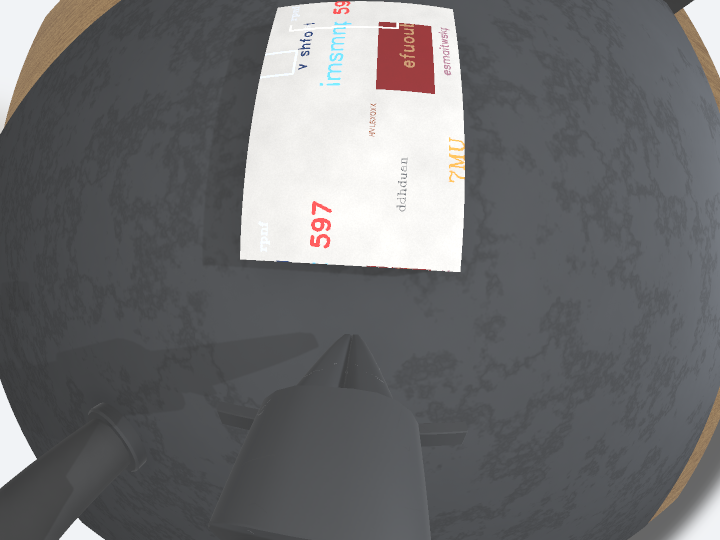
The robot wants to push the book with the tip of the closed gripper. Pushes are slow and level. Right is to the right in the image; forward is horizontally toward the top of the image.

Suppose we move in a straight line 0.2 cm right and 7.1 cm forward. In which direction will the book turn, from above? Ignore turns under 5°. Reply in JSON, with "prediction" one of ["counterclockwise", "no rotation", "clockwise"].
{"prediction": "no rotation"}

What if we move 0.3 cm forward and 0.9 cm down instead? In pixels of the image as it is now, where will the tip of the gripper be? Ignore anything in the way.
(352, 331)
